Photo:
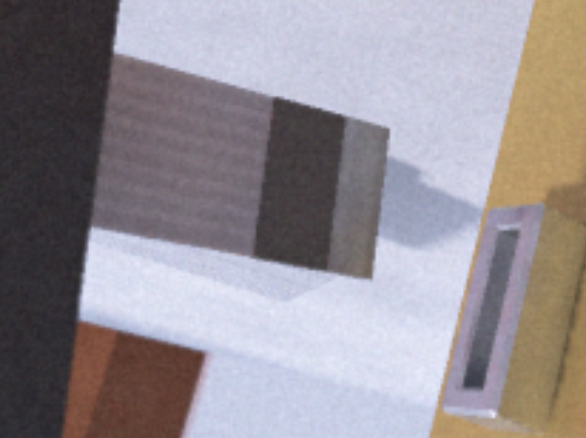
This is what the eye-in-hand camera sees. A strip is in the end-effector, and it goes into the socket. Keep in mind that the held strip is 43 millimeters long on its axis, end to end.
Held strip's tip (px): [376, 203]
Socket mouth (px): [488, 306]
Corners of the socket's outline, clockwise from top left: [496, 229], [518, 227], [480, 387], [458, 386]
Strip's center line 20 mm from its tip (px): [128, 145]
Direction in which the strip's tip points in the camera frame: [0.78, 0.21, 0.59]
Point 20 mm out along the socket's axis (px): [263, 212]
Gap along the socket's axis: 11.5 mm
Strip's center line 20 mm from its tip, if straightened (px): [127, 94]
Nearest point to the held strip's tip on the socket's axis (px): [363, 254]
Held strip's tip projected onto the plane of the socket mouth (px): [498, 257]

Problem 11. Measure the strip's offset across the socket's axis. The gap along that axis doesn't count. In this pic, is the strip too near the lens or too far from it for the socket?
Too far

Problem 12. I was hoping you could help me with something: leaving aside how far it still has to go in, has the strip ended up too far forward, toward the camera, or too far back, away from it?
back

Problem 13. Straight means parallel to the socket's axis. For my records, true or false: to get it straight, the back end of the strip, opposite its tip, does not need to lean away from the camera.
False

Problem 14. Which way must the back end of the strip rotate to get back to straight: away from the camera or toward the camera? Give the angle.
Away from the camera, 8°

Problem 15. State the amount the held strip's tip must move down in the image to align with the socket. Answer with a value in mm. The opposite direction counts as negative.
3.6

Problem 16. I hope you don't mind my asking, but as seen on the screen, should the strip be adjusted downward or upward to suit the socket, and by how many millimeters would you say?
Downward, 3.6 mm

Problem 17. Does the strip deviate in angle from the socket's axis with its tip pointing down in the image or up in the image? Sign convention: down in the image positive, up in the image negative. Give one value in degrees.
-8

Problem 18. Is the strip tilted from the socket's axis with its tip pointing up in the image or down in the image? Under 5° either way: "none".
Up
